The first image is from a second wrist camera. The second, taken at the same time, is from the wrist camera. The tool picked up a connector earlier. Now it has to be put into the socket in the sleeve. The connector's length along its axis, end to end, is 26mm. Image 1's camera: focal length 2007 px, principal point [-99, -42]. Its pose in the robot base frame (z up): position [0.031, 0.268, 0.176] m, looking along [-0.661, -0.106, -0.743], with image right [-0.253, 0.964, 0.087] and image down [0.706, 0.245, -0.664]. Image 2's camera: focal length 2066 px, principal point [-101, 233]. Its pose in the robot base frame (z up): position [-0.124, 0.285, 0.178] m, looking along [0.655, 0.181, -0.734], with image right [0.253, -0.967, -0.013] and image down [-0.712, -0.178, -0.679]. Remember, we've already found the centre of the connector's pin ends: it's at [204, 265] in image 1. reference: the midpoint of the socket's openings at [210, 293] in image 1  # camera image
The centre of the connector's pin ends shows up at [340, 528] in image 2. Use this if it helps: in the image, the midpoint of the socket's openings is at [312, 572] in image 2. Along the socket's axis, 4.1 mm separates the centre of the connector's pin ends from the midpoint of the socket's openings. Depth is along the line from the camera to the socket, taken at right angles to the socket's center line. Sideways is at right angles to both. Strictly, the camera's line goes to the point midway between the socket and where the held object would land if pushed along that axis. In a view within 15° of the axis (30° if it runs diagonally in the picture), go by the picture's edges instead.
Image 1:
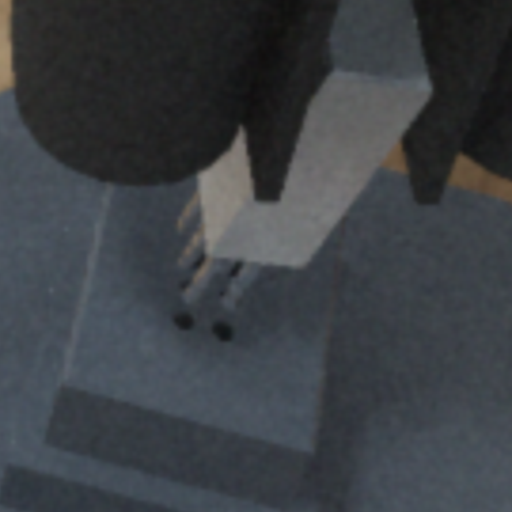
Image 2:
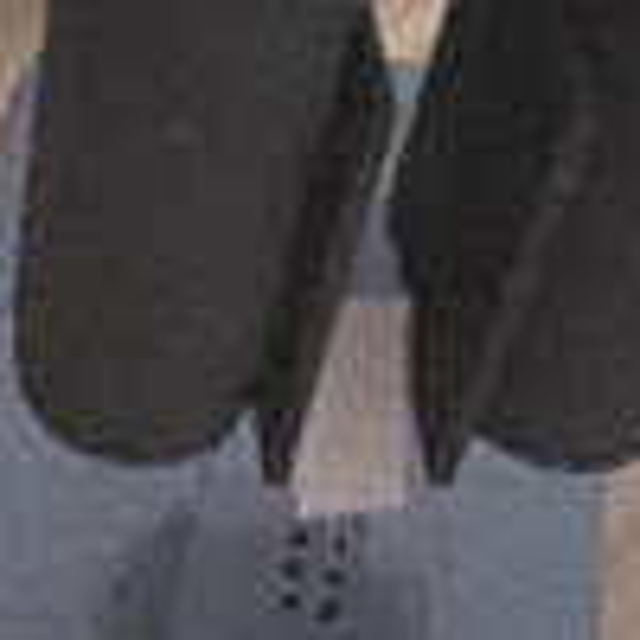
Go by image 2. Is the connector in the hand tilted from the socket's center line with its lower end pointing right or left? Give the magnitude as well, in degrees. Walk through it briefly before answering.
Lower end at [340, 528]
10 mm back along its center line: [339, 429]
If it were straight, that would be at [365, 431]
The difference has a component of 25.5 px left
At about 17.28 px/mm, that's 25.5 / 17.28 = 1.5 mm
Its rear end leans asin(1.5 / 10) = 9° that way, so its lower end points right
So: 9° right
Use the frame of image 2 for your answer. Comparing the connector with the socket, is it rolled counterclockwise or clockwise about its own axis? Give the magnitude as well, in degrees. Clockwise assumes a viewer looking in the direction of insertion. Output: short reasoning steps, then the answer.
Across its lower end, its midline runs from [315, 530] to [366, 525]
Matched to the socket, that would run from [314, 525] to [367, 531]
So it's rolled about 15° counterclockwise
So: 15° counterclockwise
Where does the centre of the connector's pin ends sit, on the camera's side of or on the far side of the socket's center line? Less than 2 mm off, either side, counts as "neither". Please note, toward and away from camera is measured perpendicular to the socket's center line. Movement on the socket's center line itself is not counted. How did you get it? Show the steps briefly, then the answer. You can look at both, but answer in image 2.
Image 2: lower end at [340, 528], socket at [312, 572]
Image 1: lower end at [204, 265], socket at [210, 293]
Let g be the gap along the axis, d the offset away from image 2's camera, and s the offset to the right in image 2
s ≈ 1.0 mm
In image 2 it looks 3.2 mm out along the axis: 0.57 g + 0.82 d - 0.01 s = 3.2
In image 1 it looks 1.5 mm out along the axis: 0.57 g - 0.82 d - 0.05 s = 1.5
Solving: g = 4.2 mm, d = 1.0 mm
So: neither
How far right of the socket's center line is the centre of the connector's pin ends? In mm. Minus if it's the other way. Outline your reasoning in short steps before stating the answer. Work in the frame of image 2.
Lower end at [340, 528], socket at [312, 572]
Gap along the axis ≈ 4.1 mm
Pushed straight in, it lands at [331, 564]
Its miss has a component of 16.5 px right
Scale that way ≈ 15.98 px/mm
Offset = 16.5 / 15.98 = 1.0 mm
So: 1.0
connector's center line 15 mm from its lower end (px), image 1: [293, 133]
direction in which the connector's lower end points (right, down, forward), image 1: [-0.23, 0.63, 0.74]
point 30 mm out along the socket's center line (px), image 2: [388, 260]
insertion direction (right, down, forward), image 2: [0.01, 0.68, 0.73]
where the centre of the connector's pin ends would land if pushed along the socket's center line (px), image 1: [192, 299]
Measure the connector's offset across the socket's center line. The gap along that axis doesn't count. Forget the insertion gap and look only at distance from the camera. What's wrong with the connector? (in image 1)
Too close to the camera.
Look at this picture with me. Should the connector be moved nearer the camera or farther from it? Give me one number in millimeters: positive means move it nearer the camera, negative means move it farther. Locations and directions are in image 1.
-1.0 mm
